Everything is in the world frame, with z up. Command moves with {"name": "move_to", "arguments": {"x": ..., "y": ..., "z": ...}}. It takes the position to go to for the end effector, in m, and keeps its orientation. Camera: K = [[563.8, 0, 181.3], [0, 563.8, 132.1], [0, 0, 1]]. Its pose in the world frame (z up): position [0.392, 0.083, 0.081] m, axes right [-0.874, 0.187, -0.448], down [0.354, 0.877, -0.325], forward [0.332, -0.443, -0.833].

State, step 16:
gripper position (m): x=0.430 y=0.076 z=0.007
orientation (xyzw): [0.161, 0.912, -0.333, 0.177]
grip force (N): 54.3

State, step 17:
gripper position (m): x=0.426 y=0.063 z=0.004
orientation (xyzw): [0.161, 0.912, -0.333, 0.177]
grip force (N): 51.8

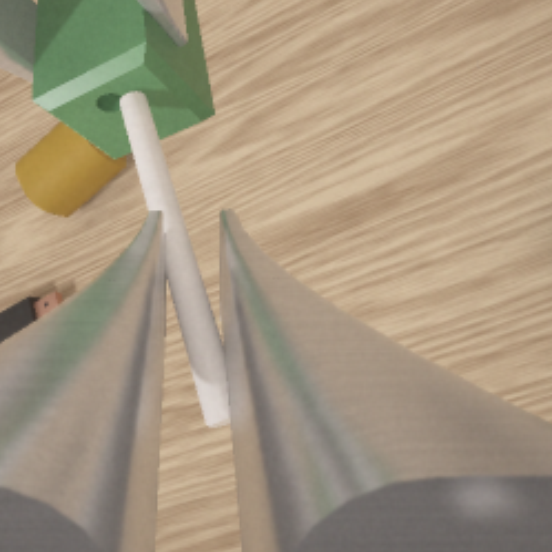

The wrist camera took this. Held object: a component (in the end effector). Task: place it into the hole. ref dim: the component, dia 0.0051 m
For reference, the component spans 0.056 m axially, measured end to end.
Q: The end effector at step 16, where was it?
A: x=0.430 y=0.076 z=0.007
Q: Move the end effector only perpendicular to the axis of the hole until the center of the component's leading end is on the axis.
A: {"name": "move_to", "arguments": {"x": 0.430, "y": 0.063, "z": 0.005}}
